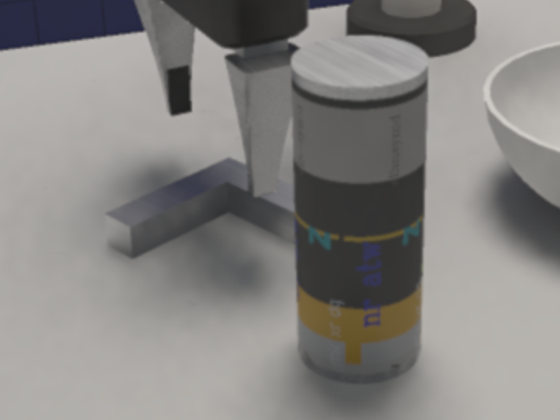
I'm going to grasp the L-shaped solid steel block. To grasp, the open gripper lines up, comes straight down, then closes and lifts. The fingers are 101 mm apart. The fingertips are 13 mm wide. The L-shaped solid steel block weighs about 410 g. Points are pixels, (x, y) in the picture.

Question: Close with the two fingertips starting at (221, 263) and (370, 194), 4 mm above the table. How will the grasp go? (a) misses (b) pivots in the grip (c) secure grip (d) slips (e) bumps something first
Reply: c
